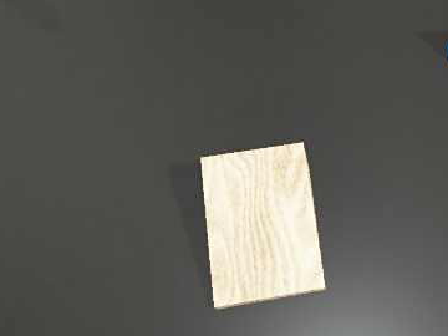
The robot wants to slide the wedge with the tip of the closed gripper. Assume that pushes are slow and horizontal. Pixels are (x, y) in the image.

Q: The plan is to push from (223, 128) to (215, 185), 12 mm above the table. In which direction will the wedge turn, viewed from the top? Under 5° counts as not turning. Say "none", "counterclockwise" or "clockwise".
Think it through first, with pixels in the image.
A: In the image, it goes mostly down.
The center of mass is at (262, 209). Projected to the push's height, it's at (259, 204).
The push's line passes left of the center of mass.
Pushing down, left of the center of mass, turns it counterclockwise.
Answer: counterclockwise
